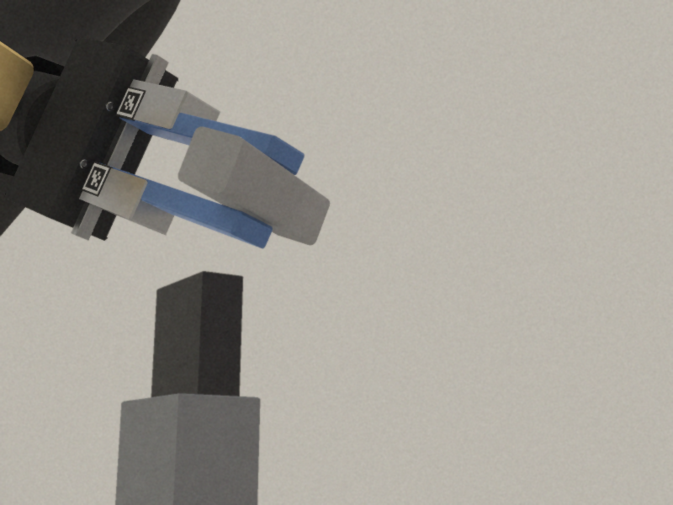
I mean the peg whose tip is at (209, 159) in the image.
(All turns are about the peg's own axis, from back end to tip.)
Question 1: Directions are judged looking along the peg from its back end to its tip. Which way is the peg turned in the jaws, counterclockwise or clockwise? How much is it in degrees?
clockwise, 3 degrees
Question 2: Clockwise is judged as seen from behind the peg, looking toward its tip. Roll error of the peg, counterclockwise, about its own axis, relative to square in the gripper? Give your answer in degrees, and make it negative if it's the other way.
-3
